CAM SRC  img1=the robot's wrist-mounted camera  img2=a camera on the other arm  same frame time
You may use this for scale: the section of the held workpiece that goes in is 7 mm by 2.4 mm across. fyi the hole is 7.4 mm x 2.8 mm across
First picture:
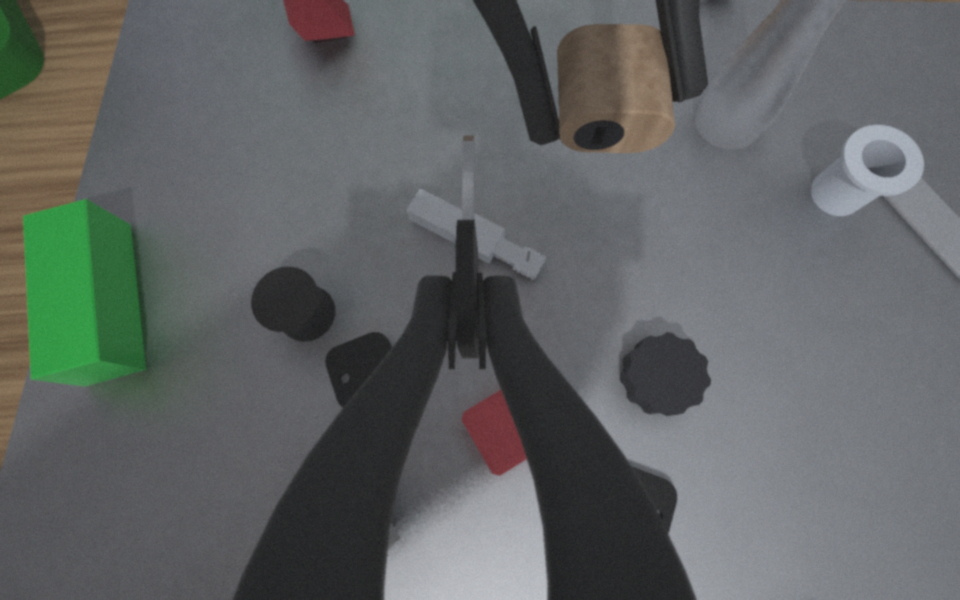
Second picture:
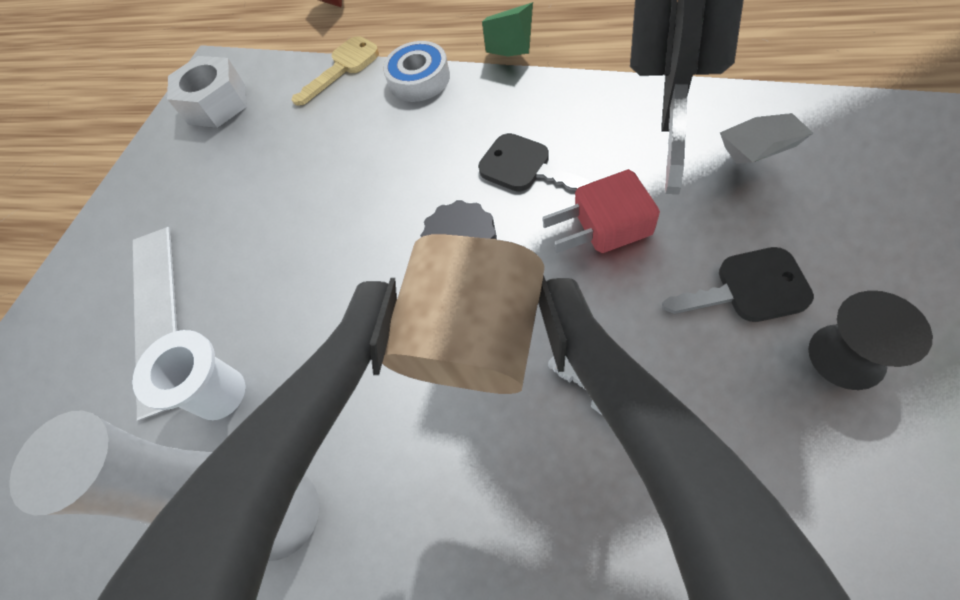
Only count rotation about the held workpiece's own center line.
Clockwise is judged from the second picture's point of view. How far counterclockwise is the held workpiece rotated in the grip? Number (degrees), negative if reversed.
-3
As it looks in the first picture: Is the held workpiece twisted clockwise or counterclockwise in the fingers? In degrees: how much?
Counterclockwise, 3 deg
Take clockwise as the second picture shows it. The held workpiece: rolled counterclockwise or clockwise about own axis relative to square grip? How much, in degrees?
Clockwise, 3 deg
